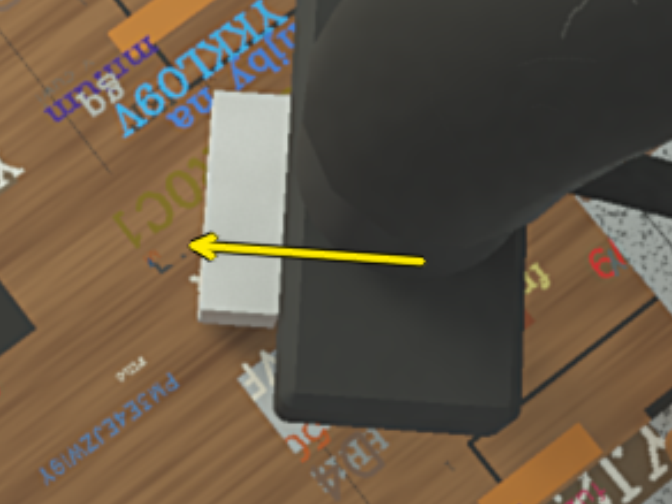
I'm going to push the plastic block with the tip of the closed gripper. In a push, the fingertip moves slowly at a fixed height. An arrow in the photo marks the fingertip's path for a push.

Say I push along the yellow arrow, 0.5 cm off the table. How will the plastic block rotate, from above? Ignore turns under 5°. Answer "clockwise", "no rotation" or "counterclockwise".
clockwise

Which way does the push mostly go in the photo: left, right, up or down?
left

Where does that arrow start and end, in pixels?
From (421, 261) to (194, 245)
